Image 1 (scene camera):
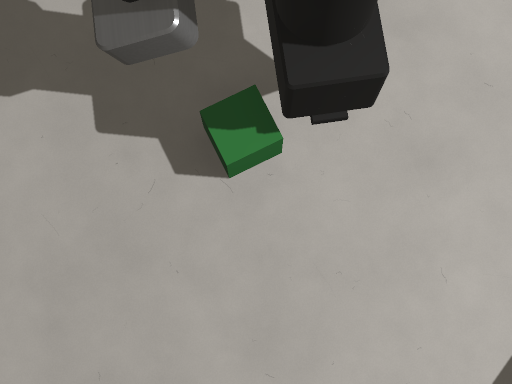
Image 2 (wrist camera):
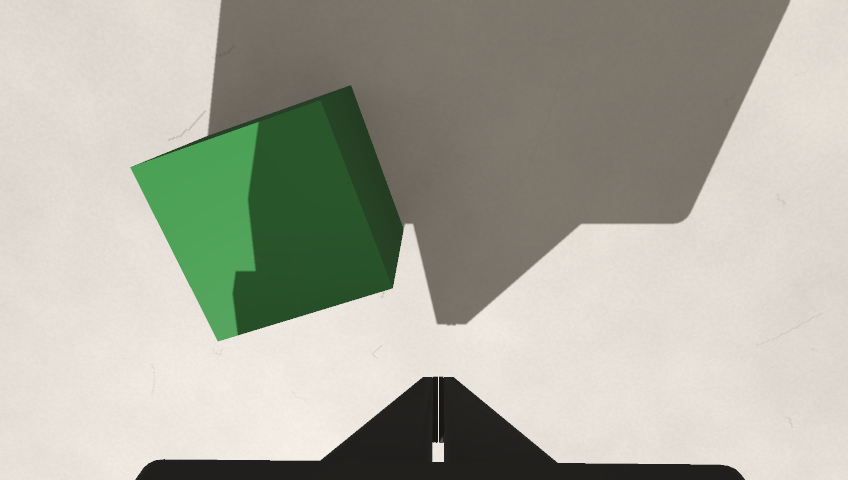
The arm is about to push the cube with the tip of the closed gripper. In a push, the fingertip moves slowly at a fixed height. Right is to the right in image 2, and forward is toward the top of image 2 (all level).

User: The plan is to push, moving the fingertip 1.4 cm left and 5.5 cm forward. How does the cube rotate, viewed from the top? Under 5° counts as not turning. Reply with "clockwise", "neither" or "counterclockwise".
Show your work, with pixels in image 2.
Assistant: The push goes from [438, 386] to [374, 157].
In image 2, it goes mostly up.
The center of mass is at [289, 203]. Projected to the push's height, it's at [294, 198].
The push's line passes right of the center of mass.
Pushing up, right of the center of mass, turns it counterclockwise.
Answer: counterclockwise
